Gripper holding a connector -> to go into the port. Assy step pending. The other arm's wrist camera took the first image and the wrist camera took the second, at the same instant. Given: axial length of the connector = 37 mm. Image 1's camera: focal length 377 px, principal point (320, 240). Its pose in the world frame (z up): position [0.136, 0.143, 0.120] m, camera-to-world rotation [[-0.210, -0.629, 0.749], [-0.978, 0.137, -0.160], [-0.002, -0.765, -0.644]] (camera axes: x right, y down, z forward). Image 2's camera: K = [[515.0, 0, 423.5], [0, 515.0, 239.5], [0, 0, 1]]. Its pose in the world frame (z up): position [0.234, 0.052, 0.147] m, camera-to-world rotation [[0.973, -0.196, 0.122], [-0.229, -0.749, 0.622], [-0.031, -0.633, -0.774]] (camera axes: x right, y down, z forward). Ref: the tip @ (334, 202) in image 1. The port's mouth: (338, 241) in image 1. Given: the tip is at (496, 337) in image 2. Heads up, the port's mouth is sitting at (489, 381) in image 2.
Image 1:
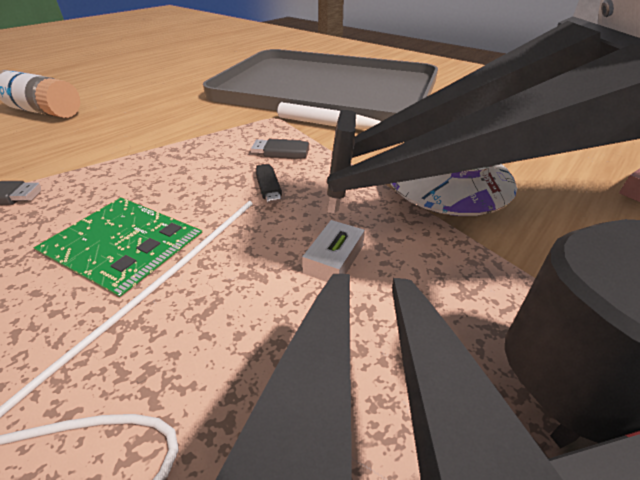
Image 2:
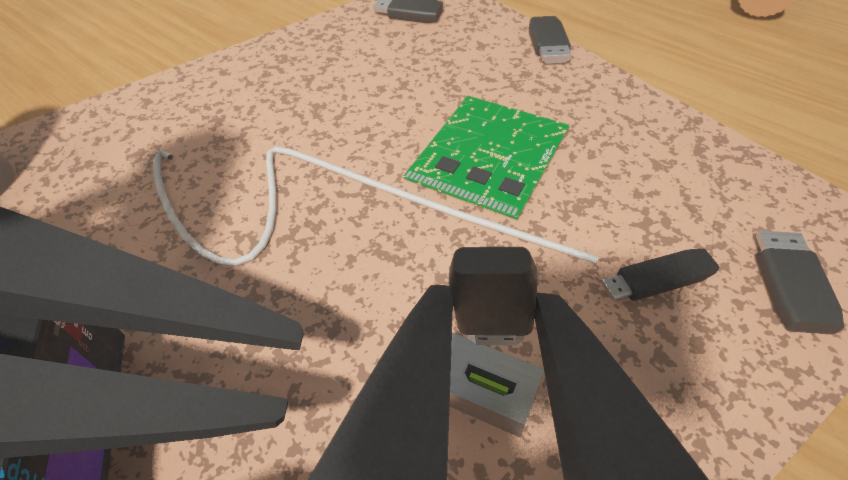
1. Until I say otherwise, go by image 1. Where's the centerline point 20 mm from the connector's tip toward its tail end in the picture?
(340, 162)
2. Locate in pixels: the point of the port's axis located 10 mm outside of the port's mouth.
(339, 223)
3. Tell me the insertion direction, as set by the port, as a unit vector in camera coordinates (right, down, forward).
[0.00, 0.77, 0.64]
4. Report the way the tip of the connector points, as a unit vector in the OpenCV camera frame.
[-0.09, 0.69, 0.72]
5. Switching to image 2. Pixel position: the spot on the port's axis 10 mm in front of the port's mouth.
(491, 365)
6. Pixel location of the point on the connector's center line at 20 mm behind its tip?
(493, 300)
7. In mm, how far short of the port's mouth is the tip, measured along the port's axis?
20.8 mm
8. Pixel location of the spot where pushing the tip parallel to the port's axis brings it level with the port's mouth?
(490, 372)
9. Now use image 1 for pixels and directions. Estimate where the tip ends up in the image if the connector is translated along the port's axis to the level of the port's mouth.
(333, 240)
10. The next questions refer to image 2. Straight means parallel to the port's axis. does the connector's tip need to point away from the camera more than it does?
no
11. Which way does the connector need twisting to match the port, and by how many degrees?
Clockwise, 20°
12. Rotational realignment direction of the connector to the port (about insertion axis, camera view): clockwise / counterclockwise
clockwise
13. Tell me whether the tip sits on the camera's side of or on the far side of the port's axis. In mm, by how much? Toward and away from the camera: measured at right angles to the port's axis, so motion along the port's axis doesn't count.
2.5 mm to the far side
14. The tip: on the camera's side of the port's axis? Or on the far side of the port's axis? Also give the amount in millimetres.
2.5 mm to the far side
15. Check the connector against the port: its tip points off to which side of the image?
Right
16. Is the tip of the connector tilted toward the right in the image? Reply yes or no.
yes
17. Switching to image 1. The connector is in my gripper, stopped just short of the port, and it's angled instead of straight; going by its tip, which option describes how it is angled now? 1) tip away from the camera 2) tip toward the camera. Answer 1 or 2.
1
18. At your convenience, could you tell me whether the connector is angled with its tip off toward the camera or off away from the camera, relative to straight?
Away
